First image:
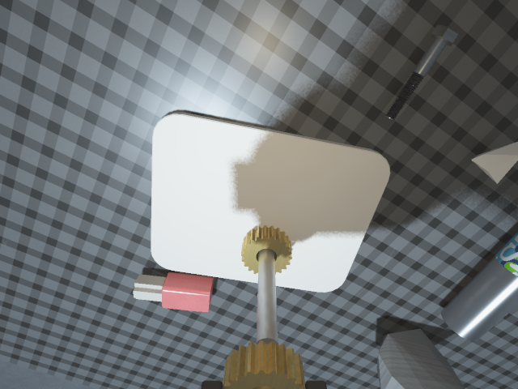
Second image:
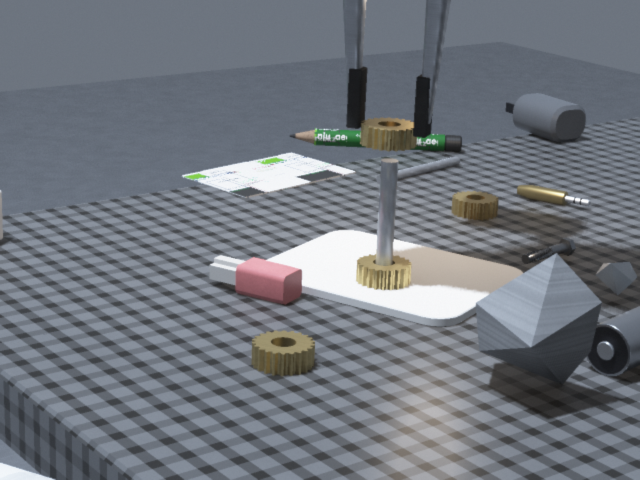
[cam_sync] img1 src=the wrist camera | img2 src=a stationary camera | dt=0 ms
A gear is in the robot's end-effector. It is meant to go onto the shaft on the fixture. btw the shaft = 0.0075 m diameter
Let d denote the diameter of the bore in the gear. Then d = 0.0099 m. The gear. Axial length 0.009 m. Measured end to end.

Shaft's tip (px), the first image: (267, 345)
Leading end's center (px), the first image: (263, 365)
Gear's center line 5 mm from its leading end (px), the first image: (263, 381)
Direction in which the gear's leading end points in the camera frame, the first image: [0.00, -0.48, 0.88]
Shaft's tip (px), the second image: (389, 160)
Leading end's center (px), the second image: (388, 144)
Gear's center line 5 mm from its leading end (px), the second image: (388, 133)
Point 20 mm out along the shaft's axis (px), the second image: (392, 115)
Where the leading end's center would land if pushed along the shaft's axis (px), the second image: (387, 160)
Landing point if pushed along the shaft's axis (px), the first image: (264, 345)
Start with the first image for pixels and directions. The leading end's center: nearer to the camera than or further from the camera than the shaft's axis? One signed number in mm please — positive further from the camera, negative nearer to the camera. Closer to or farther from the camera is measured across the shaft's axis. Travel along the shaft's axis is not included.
0.0
